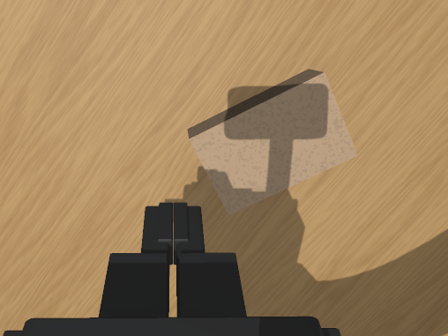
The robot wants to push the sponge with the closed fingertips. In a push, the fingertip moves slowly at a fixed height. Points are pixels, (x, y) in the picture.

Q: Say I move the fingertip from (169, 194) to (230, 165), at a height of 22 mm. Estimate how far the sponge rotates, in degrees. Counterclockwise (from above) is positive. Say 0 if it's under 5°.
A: 0
